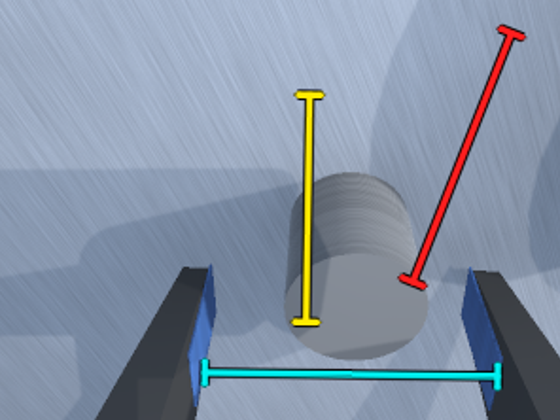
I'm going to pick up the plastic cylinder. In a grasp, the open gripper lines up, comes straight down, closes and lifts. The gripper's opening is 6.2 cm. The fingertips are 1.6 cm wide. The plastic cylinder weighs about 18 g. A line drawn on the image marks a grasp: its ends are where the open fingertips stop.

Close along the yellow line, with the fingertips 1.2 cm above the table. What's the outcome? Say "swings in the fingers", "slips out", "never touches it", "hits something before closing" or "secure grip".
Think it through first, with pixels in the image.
Open fingertips: (306, 322) and (309, 94)
Way in: clear.
The fingers overlap it by 1.8 cm from their tips.
Width at the pads: 2.8 cm
Once gripped, the pads press on it about 10° from head-on.
Weight: about 18 g
Center of mass: (352, 261), 1.0 cm horizontally from the middle of where it's gripped
The pads can hold that.
Answer: secure grip
